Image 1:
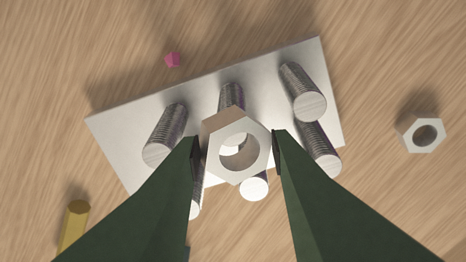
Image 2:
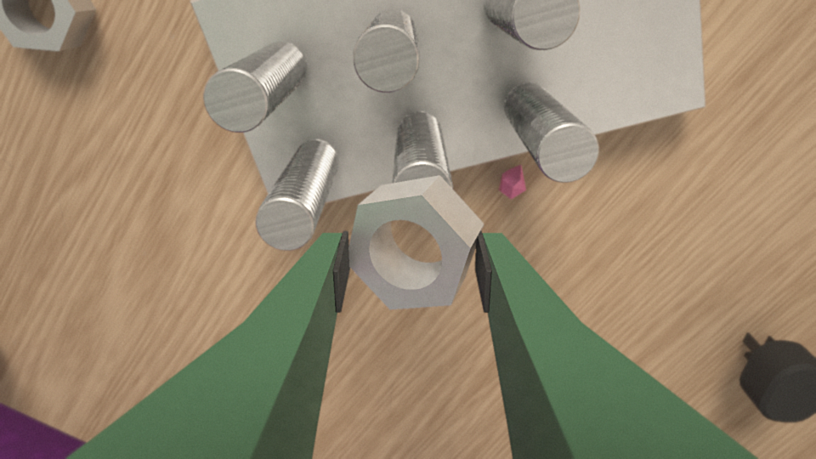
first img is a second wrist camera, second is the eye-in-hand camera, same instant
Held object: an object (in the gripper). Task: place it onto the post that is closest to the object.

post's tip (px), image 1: (231, 132)
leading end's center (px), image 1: (229, 137)
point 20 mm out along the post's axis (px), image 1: (230, 148)
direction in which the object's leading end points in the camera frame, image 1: [-0.32, -0.39, 0.87]
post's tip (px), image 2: (422, 191)
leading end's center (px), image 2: (423, 231)
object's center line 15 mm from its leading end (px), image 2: (407, 252)
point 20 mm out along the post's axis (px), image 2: (423, 215)
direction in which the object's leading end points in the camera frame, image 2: [0.32, -0.38, 0.87]
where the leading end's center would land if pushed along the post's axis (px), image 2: (422, 207)
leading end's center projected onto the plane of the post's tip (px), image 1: (229, 123)
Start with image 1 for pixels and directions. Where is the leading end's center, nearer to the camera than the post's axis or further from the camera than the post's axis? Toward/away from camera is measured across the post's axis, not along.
nearer
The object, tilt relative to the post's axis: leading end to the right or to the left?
left
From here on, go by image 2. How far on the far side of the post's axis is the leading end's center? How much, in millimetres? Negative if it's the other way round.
5.6
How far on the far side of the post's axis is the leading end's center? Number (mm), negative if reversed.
5.6
